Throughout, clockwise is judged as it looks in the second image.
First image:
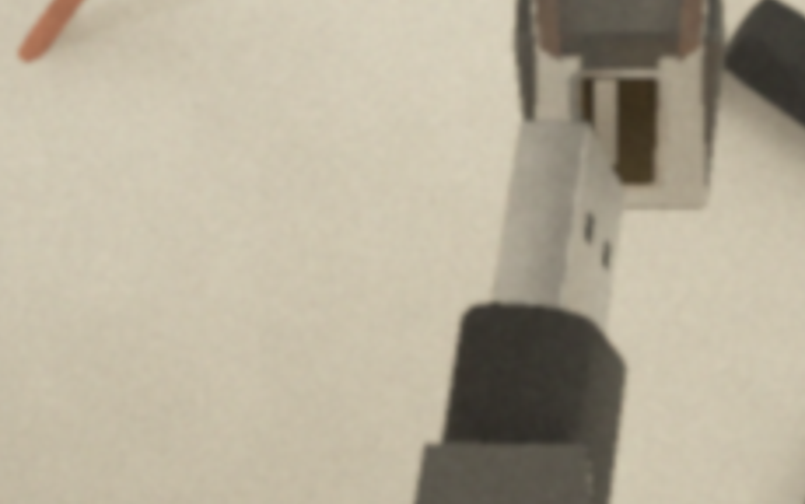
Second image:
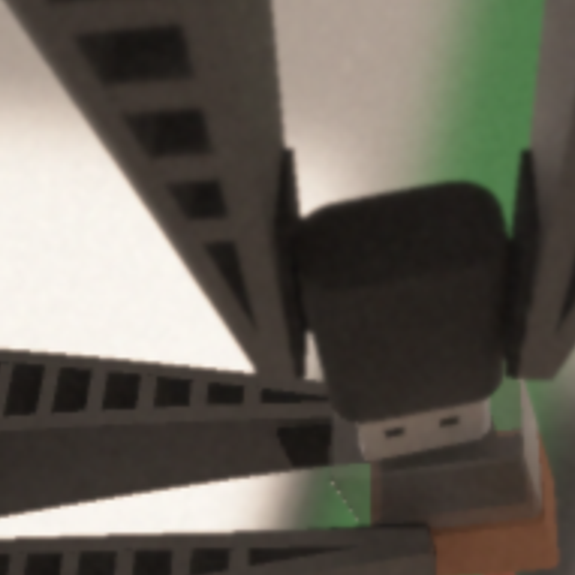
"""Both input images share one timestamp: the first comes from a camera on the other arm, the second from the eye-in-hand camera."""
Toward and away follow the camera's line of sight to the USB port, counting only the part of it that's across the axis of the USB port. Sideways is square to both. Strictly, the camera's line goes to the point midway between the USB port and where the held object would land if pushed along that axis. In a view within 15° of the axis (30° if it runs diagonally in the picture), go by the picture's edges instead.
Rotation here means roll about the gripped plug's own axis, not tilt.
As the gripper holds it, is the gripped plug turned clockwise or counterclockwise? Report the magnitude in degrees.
11.3° counterclockwise
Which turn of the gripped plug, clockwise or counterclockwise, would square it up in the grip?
Clockwise
